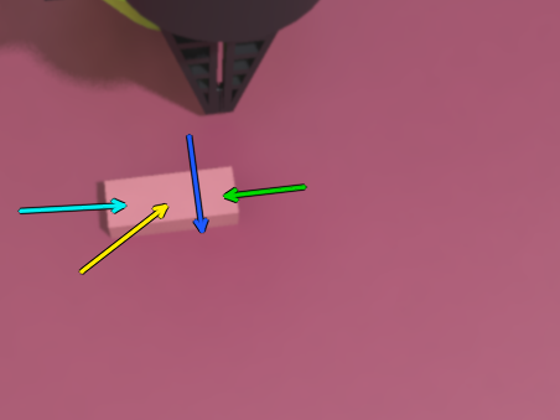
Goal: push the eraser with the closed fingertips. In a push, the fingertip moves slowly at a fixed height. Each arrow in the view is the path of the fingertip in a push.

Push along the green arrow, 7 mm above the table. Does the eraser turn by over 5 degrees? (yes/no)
no
